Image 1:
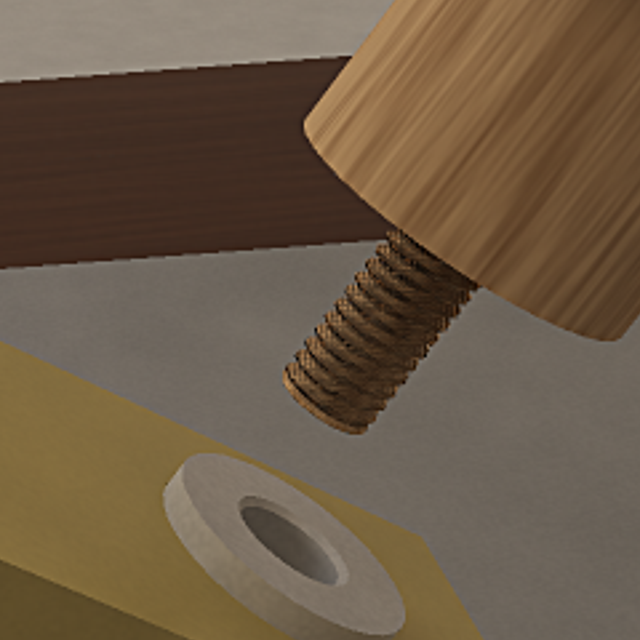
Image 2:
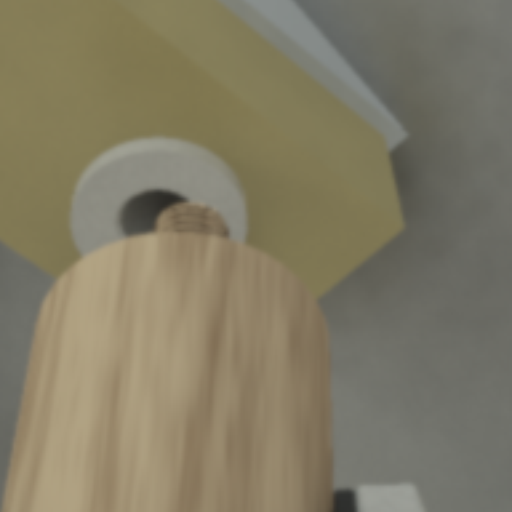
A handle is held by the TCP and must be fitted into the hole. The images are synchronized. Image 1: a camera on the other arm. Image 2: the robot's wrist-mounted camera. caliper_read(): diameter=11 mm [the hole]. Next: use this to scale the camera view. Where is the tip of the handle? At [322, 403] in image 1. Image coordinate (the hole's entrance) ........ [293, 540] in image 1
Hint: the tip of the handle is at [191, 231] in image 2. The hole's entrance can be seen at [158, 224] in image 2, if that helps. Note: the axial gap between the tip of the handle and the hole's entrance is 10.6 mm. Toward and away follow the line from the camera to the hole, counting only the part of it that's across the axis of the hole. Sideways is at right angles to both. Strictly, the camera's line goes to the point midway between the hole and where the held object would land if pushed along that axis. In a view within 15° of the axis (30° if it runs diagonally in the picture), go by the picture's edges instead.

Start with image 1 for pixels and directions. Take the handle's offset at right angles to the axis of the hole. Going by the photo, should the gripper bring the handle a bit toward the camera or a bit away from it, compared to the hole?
A bit toward the camera, 6.4 mm.
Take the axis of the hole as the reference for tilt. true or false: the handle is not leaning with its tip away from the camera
false
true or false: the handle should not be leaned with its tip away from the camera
true
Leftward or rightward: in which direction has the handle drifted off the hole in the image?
Leftward
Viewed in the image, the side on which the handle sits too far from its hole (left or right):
Left
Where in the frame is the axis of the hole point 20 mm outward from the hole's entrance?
[422, 377]
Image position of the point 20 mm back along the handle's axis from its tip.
[450, 238]
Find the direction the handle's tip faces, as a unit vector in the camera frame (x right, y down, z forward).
[-0.48, 0.78, 0.41]
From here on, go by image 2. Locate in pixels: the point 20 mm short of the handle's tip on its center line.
[183, 338]
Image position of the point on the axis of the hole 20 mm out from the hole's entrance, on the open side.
[152, 321]
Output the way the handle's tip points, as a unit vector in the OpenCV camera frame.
[0.03, -0.47, 0.88]
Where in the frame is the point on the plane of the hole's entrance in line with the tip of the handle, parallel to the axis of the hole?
[193, 183]
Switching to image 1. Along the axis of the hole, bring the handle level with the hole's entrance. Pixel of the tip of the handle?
[259, 485]
